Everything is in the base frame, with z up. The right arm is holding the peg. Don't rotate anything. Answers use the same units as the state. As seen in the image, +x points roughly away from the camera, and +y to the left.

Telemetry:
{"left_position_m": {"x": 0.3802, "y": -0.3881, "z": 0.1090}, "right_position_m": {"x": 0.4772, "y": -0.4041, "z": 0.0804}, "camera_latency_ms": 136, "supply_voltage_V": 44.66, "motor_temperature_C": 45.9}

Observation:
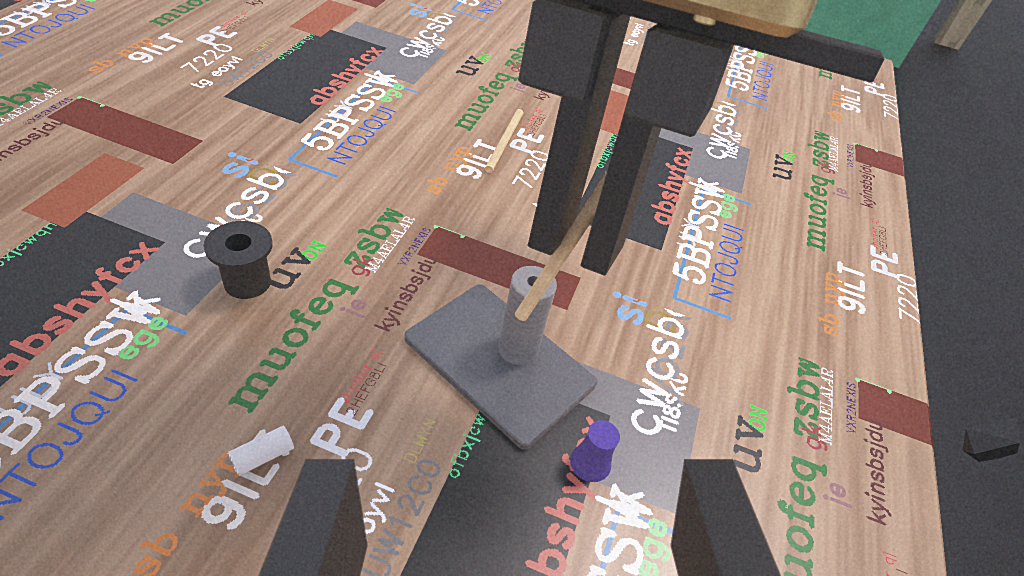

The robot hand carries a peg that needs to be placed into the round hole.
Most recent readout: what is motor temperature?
45.9 C
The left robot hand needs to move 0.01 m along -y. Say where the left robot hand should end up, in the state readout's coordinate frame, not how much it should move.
{"x": 0.3802, "y": -0.3981, "z": 0.1090}
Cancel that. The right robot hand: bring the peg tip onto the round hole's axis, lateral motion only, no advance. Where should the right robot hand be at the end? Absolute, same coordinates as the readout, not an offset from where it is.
{"x": 0.4982, "y": -0.4085, "z": 0.0804}
